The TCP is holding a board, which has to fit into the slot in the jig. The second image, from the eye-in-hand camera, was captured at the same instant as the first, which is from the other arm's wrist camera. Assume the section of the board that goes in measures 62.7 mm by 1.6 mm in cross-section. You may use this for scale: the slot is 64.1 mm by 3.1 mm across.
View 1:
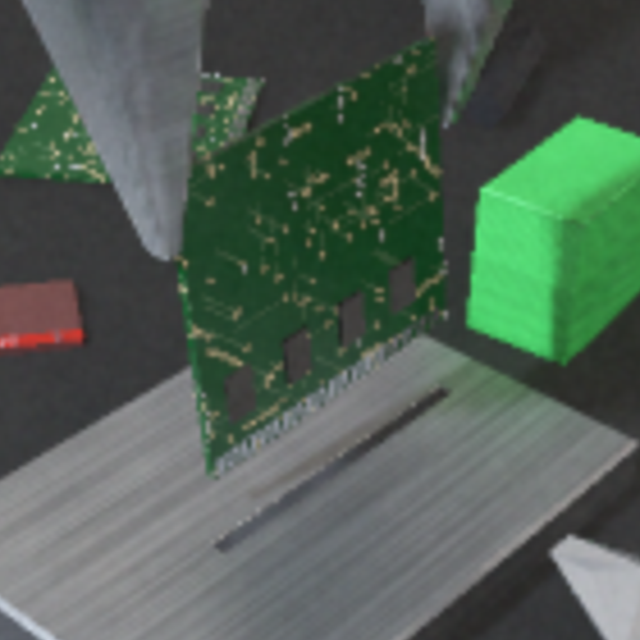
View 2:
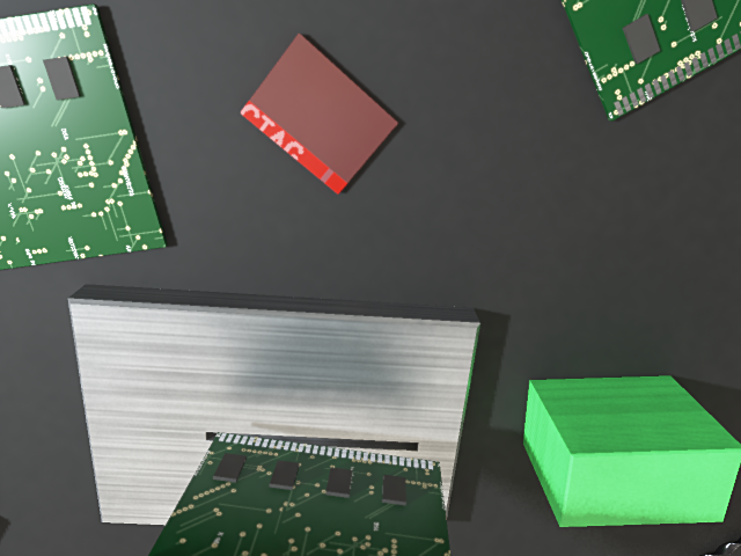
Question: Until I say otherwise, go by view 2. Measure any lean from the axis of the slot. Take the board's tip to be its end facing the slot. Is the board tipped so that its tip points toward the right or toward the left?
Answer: Its tip points toward the right.
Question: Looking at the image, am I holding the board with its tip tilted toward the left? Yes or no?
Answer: No
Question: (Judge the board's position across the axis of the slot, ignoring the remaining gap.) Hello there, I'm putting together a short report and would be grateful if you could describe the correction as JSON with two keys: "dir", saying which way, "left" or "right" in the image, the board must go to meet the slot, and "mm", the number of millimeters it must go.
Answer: {"dir": "left", "mm": 5}
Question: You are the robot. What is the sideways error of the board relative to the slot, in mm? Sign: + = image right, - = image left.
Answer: +5 mm
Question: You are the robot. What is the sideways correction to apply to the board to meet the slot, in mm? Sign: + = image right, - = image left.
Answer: -5 mm
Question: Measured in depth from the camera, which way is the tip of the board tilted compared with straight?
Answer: Away from the camera
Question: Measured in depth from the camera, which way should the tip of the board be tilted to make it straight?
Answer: Toward the camera
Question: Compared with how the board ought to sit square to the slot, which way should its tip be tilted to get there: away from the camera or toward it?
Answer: Toward it
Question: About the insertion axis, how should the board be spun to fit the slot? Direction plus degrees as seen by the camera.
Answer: CCW 2°
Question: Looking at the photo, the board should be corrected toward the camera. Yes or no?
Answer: No
